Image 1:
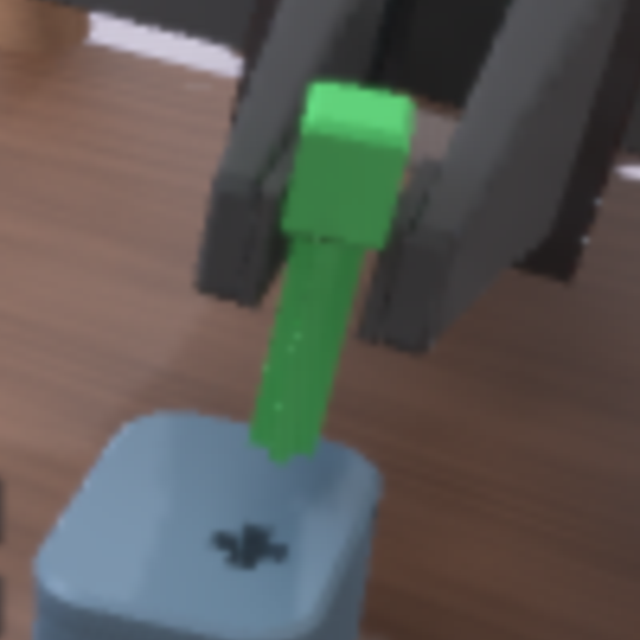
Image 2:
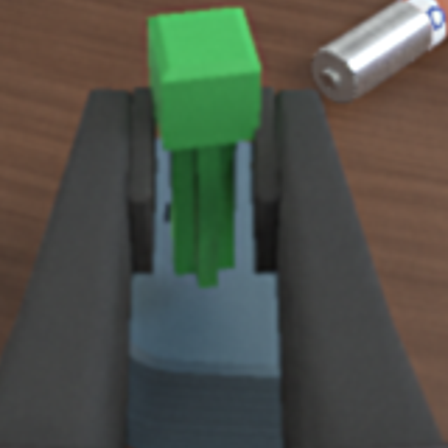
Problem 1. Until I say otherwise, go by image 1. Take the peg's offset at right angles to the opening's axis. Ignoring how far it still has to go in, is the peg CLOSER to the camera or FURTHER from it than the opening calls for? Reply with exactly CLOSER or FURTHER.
FURTHER
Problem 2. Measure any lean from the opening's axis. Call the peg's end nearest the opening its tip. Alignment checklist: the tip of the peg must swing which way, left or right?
right
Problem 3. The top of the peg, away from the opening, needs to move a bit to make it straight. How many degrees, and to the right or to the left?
6° to the left
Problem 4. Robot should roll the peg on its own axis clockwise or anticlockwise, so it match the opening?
clockwise
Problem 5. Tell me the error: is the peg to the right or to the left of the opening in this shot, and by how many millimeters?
To the right, 2.2 millimeters
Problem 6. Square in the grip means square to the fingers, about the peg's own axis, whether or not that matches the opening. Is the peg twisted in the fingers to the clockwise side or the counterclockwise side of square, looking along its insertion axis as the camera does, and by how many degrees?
the counterclockwise side, 10 degrees
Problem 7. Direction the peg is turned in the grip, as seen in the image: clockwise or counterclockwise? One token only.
counterclockwise
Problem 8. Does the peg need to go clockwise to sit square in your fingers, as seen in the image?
Yes
